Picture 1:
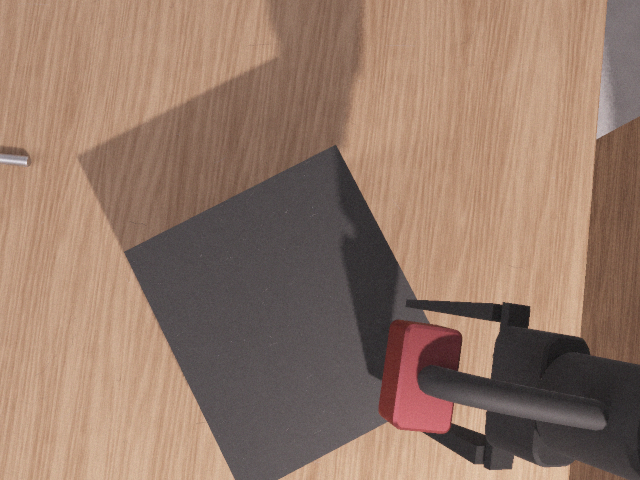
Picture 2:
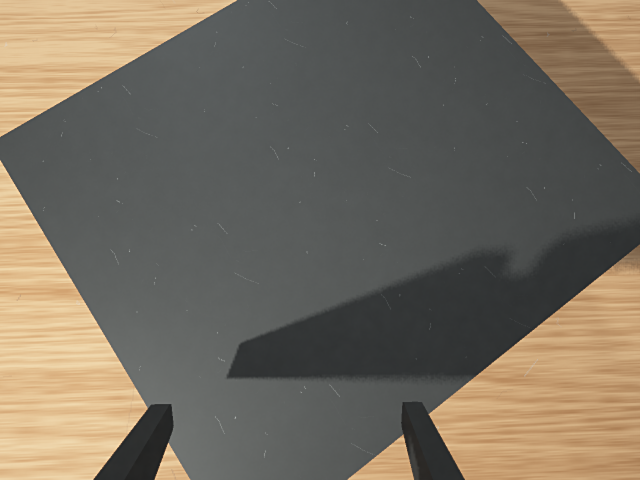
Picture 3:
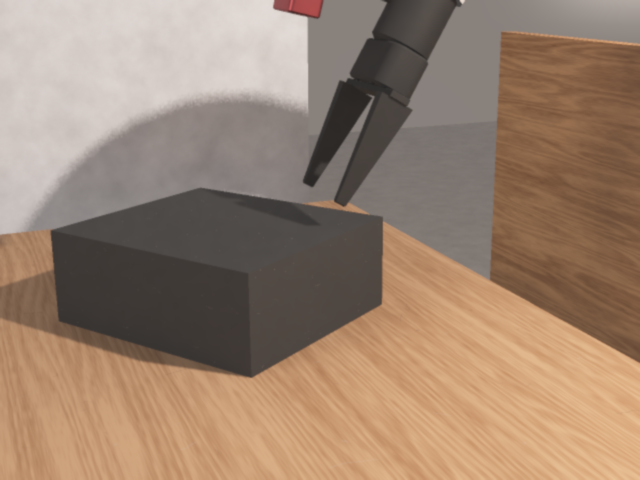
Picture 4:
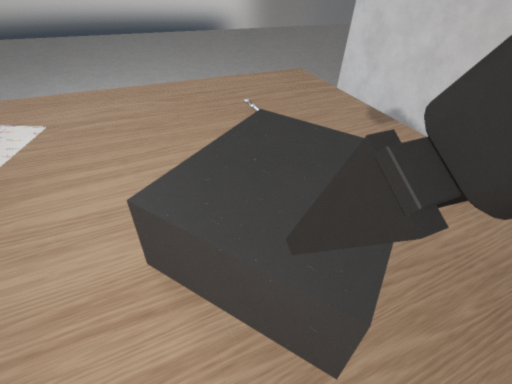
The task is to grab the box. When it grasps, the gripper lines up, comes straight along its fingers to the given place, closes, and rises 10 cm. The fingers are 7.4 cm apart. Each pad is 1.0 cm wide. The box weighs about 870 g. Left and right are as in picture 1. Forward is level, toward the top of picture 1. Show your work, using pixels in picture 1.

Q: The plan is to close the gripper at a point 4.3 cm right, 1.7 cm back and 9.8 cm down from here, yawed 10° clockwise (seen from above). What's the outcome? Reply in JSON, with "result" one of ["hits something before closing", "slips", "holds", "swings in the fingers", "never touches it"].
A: Open fingertips: (422, 400) and (446, 323)
Their height above the table: 0.7 cm
Way in: clear.
The fingers overlap it by 2.1 cm from their tips.
They meet a corner or a slope.
That's too steep for friction to hold.
Answer: {"result": "slips"}
